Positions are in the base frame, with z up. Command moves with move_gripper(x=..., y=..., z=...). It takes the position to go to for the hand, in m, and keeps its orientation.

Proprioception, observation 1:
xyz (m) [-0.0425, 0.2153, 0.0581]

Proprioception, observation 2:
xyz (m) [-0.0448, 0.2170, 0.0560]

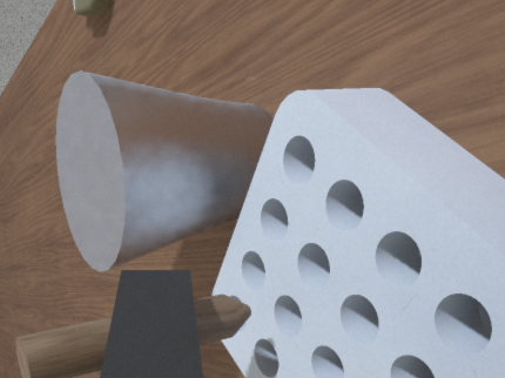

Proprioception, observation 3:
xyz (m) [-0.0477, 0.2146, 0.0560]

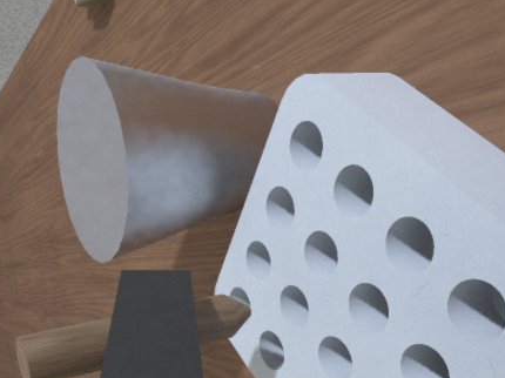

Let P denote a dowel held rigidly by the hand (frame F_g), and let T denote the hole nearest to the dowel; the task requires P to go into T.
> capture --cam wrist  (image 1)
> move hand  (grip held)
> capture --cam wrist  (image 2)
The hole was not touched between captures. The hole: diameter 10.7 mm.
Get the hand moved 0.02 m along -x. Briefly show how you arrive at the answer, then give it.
Now at [-0.0477, 0.2146, 0.0560]
Move by [-0.0200, 0.0000, 0.0000]
x: -0.0477 - 0.0200 = -0.0677
y: 0.2146 + 0.0000 = 0.2146
z: 0.0560 + 0.0000 = 0.0560
Final answer: move_gripper(x=-0.0677, y=0.2146, z=0.0560)
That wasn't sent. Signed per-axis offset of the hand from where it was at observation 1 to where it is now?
[-0.0052, -0.0007, -0.0021]
